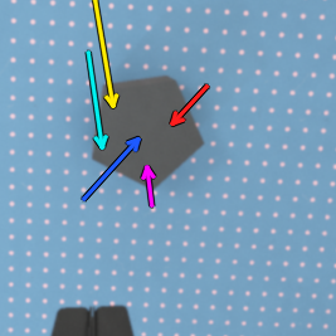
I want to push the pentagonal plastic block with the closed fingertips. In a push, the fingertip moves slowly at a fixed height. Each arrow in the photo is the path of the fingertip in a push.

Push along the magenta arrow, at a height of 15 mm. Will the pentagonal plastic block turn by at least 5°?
No.
